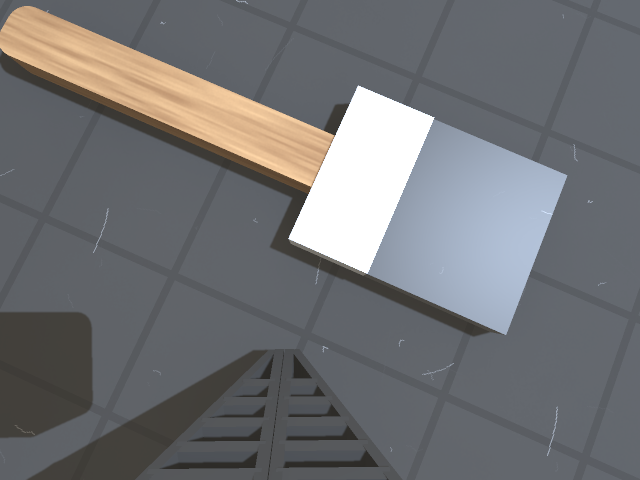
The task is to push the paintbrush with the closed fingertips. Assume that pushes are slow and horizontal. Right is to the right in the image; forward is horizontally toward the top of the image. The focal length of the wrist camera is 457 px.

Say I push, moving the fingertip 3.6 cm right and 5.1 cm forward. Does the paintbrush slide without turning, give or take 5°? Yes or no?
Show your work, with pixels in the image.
The push goes from (285, 365) to (401, 201).
In the image, it goes mostly up.
The center of mass is at (325, 167).
The push's line passes right of the center of mass.
Pushing up, right of the center of mass, turns it counterclockwise.
Answer: No

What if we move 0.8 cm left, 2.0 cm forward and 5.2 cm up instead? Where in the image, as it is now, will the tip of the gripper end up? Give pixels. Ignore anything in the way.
(224, 300)

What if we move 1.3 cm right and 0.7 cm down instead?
(329, 362)
